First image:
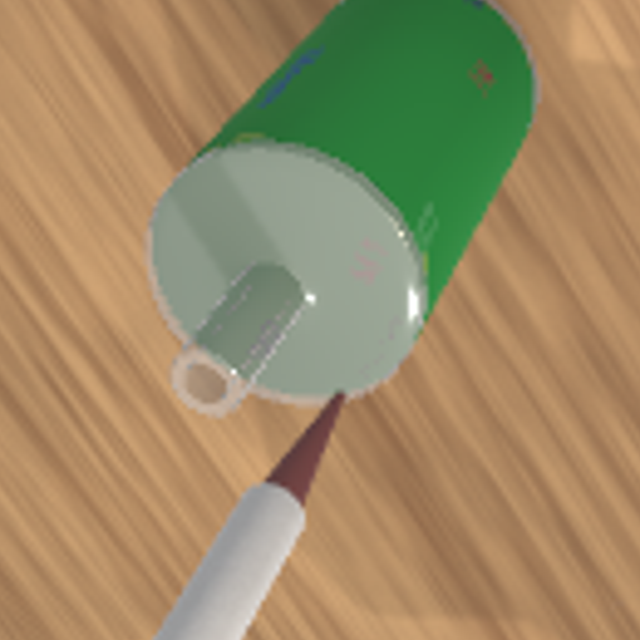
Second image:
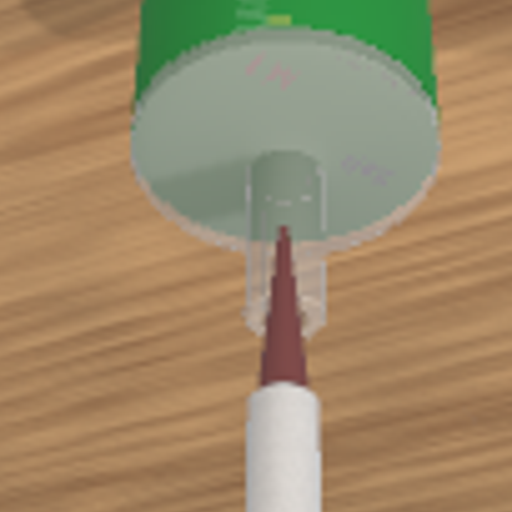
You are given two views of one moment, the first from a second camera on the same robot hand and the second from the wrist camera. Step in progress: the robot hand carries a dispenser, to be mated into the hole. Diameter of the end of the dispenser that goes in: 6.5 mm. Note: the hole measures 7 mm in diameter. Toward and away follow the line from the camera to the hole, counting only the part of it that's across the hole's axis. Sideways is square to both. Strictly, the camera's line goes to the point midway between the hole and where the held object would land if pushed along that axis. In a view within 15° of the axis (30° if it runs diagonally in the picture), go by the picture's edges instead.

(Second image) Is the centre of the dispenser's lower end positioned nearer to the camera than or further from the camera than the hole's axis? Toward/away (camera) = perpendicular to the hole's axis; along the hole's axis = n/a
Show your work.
The second image: tip at (283, 228), hole at (285, 319)
The first image: tip at (341, 394), hole at (204, 384)
Let g be the gap along the axis, d the offset away from the second image's camera, and s the offset to the right in the second image
s ≈ -0.2 mm
In the second image it looks -11.8 mm out along the axis: 0.79 g + 0.61 d = -11.8
In the first image it looks 16.3 mm across the axis (right is positive): -0.74 d + 0.67 s = 16.3
Solving: g = 2.2 mm, d = -22.2 mm
Final answer: nearer
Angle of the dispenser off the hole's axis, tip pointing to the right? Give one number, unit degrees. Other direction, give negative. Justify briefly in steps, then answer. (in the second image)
Tip at (283, 228)
30 mm back along its center line: (283, 420)
If it were straight, that would be at (283, 420)
The difference has a component of 0.0 px to the right
At about 8.43 px/mm, that's 0.0 / 8.43 = 0.0 mm
Its back end leans asin(0.0 / 30) = 0° that way
Final answer: 0
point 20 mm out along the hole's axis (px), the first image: (149, 460)
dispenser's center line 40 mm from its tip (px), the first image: (237, 571)
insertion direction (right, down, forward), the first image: [0.42, -0.50, 0.76]
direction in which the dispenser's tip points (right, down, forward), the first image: [0.42, -0.50, 0.76]
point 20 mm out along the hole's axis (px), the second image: (285, 437)
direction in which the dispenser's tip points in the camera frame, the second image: [0.00, -0.80, 0.60]
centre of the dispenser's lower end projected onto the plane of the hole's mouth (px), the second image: (283, 216)
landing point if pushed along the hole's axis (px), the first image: (345, 386)
